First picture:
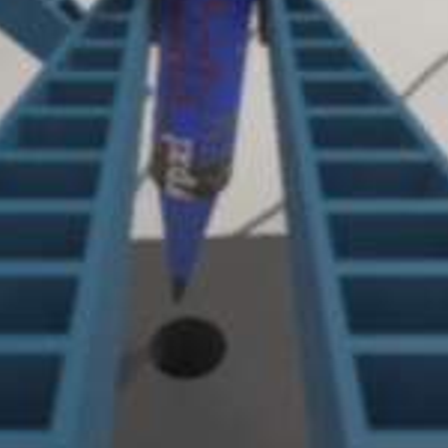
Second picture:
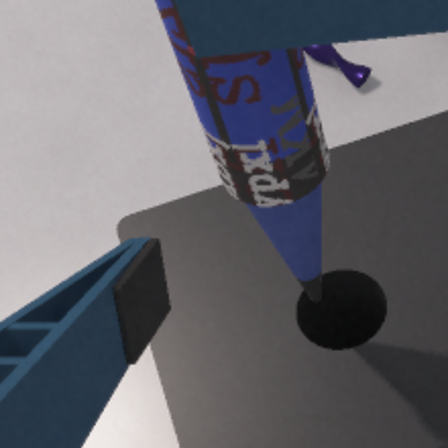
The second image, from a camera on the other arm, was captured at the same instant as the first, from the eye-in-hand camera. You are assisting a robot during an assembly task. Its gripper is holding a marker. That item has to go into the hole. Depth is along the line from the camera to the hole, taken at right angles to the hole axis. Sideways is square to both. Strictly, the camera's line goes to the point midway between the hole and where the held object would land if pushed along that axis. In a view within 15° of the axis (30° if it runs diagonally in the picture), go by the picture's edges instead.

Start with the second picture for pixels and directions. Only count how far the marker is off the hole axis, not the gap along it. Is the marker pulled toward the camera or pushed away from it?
pulled
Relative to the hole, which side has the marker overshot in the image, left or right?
Left
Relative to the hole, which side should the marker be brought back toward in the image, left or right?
Right
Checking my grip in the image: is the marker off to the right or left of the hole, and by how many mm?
Left, 3.7 mm
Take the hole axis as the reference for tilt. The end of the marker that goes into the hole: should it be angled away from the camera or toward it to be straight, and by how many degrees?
Away from the camera, 7°
